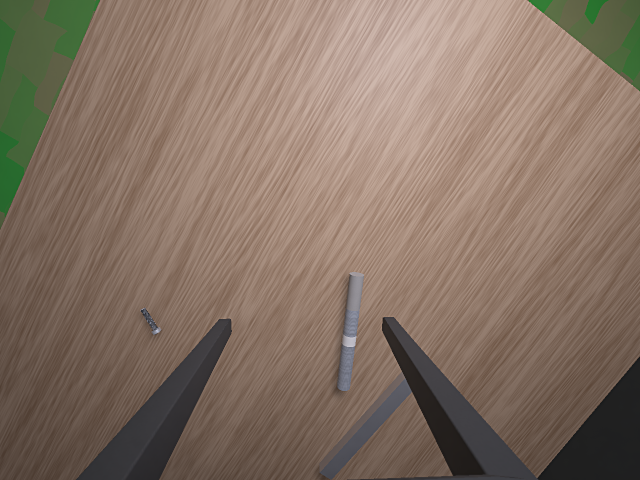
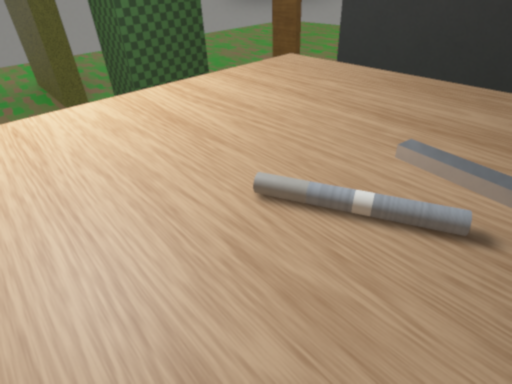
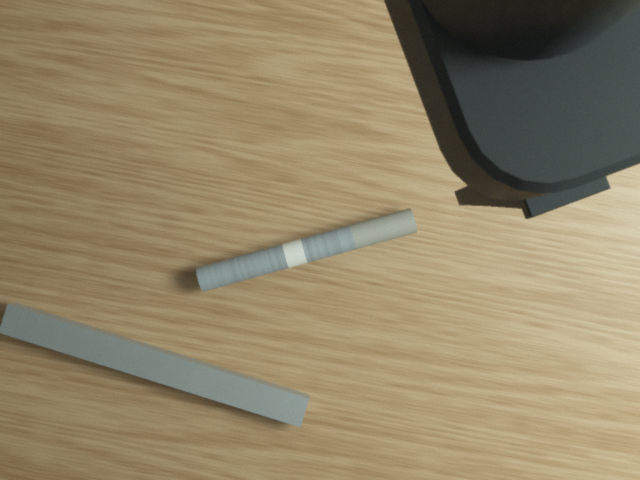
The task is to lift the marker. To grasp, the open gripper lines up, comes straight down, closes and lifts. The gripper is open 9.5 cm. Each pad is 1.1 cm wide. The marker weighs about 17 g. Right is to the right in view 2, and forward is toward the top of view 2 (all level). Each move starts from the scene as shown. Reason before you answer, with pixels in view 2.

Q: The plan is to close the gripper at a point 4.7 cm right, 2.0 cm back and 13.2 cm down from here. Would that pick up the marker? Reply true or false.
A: Open fingertips: (274, 311) and (310, 198)
Their height above the table: 0.8 cm
Way in: a finger hits the marker at (318, 186).
Answer: false

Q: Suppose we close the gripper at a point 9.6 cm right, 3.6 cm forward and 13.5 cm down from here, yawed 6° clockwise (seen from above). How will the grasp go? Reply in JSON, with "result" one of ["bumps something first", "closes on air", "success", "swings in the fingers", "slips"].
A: Open fingertips: (341, 231) and (366, 161)
Their height above the table: 0.6 cm
Way in: clear.
The fingers overlap it by 1.0 cm from their tips.
Width at the pads: 1.5 cm
Once gripped, the pads press on it head-on.
Weight: about 17 g
Center of mass: (350, 200), 0.1 cm horizontally from the middle of where it's gripped
The pads can hold that.
Answer: {"result": "success"}

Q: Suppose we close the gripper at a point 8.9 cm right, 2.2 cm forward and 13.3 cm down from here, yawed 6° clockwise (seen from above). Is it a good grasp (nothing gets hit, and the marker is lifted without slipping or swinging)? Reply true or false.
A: Open fingertips: (334, 245) and (362, 168)
Their height above the table: 0.8 cm
Way in: clear.
The fingers overlap it by 0.8 cm from their tips.
Width at the pads: 1.5 cm
Once gripped, the pads press on it head-on.
Weight: about 17 g
Center of mass: (350, 200), 0.0 cm horizontally from the middle of where it's gripped
The pads can hold that.
Answer: true

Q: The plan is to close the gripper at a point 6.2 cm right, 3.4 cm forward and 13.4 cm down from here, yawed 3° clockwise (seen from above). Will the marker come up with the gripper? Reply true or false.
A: Open fingertips: (291, 235) and (322, 163)
Their height above the table: 0.7 cm
Way in: clear.
The fingers overlap it by 0.9 cm from their tips.
Width at the pads: 1.5 cm
Once gripped, the pads press on it head-on.
Weight: about 17 g
Center of mass: (350, 200), 2.9 cm horizontally from the middle of where it's gripped
The pads can hold that.
Answer: true
